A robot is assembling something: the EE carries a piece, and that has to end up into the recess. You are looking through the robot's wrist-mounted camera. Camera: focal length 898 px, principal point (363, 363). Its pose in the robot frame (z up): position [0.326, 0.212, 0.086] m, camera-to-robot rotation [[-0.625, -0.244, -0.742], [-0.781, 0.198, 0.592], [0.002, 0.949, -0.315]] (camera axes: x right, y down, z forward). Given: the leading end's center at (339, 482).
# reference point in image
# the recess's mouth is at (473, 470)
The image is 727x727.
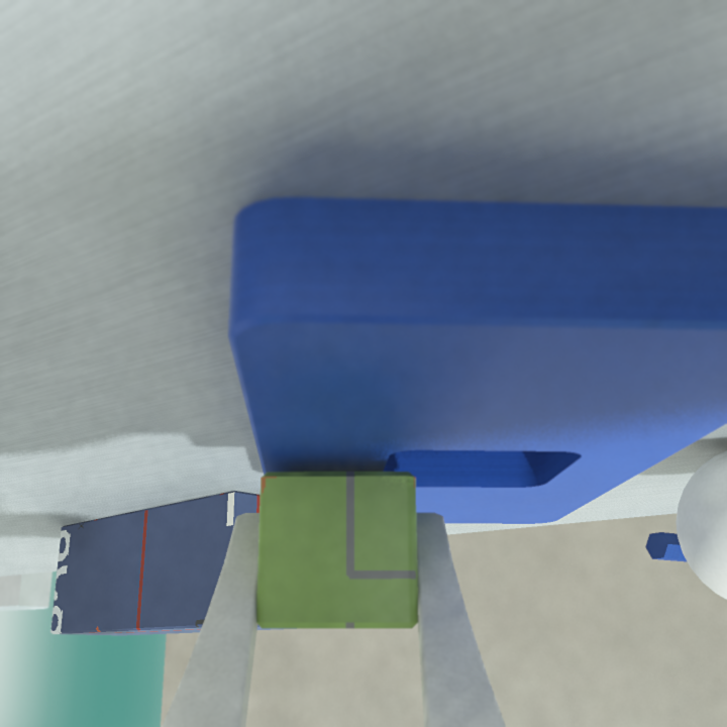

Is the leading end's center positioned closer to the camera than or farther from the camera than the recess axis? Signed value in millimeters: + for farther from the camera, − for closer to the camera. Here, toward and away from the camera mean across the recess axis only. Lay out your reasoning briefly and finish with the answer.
Leading end at (339, 482), recess at (473, 470)
Gap along the axis ≈ 1.6 mm
Pushed straight in, it lands at (340, 473)
Its miss has a component of 1.1 px farther from the camera
Scale that way ≈ 1.19 px/mm
Offset = 1.1 / 1.19 = 0.9 mm
Answer: 0.9
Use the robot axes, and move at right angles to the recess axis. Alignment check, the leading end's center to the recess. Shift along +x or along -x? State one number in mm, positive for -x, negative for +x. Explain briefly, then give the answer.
Move right ≈ 22.5 mm, along [-0.59, -0.81, 0.00]
Move farther from the camera ≈ -0.9 mm, along [-0.81, 0.59, 0.00]
x: 22.5 × -0.59 + -0.9 × -0.81 = -12.5 mm
Answer: 12.5
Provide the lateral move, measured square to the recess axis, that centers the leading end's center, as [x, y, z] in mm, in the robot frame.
[-12.4, -18.7, 0.0]
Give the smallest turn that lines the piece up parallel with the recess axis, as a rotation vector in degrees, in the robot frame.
[1, 2, 0]
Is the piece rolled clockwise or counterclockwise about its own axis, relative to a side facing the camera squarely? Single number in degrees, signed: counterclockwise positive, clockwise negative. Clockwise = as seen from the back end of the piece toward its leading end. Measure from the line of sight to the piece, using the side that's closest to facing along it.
2
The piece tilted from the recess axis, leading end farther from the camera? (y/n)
no
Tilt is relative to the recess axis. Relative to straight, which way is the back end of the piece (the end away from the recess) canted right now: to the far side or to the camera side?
Far side
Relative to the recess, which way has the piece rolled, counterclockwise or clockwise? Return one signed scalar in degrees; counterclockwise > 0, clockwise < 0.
3
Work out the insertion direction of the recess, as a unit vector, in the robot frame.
[0.00, 0.00, -1.00]
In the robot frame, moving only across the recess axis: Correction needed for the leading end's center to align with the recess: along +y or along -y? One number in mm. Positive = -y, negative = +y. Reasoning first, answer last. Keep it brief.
Move right ≈ 22.5 mm, along [-0.59, -0.81, 0.00]
Move farther from the camera ≈ -0.9 mm, along [-0.81, 0.59, 0.00]
y: 22.5 × -0.81 + -0.9 × 0.59 = -18.8 mm
Answer: 18.8
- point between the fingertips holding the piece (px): (340, 520)
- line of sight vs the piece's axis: 81 deg
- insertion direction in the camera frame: [0.00, -0.95, 0.31]
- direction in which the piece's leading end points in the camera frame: [0.00, -0.96, 0.28]
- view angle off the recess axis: 79 deg
